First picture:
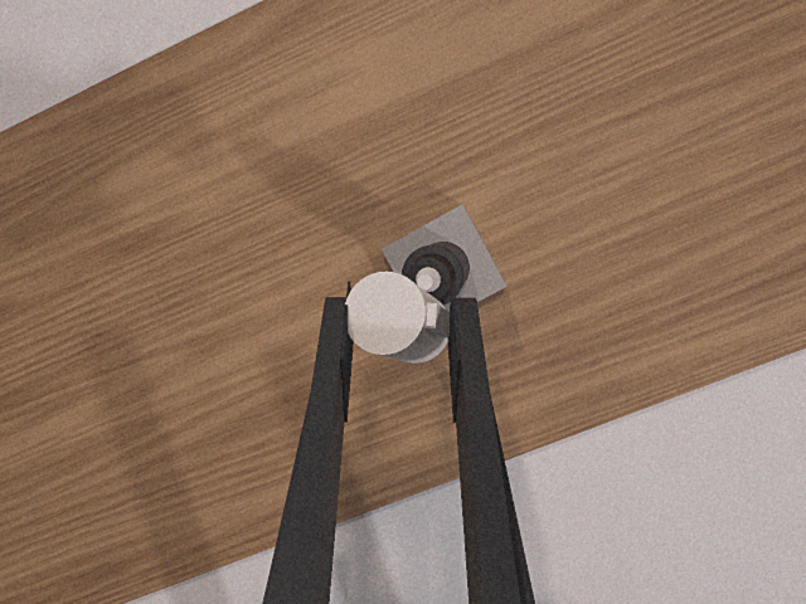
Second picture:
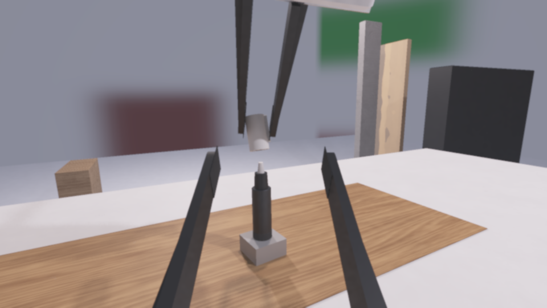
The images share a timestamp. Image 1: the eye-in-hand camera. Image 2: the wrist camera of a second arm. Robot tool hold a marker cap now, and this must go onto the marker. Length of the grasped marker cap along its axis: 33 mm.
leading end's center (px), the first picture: (416, 327)
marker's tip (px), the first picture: (424, 282)
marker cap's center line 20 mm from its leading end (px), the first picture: (398, 319)
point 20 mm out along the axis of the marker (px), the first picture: (417, 287)
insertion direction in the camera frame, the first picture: [0.12, -0.10, 0.99]
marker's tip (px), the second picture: (260, 162)
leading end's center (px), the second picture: (259, 150)
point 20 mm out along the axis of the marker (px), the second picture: (260, 142)
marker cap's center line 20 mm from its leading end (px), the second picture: (256, 129)
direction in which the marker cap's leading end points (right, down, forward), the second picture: [0.15, 0.99, -0.03]
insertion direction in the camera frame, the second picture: [0.02, 0.98, 0.19]
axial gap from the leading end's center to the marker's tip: 14.7 mm
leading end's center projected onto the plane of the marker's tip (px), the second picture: (259, 165)
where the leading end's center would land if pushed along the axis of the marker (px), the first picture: (421, 321)
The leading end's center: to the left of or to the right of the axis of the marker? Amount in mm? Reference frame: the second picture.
0.7 mm left
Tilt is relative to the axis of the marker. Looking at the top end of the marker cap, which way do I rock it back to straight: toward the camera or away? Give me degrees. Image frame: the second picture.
Toward the camera, 13.4°
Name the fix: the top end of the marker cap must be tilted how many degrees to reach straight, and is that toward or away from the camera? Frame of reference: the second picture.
13.4 degrees toward the camera
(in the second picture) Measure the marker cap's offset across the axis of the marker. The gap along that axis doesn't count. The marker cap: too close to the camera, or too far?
Too close
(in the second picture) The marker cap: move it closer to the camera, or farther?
Farther
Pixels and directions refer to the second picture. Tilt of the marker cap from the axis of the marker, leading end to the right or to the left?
right
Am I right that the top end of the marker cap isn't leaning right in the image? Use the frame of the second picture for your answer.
Yes
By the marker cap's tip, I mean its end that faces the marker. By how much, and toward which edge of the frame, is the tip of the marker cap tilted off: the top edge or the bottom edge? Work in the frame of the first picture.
13.4° toward the bottom edge
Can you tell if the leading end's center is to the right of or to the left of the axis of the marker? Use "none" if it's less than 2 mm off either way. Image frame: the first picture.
none
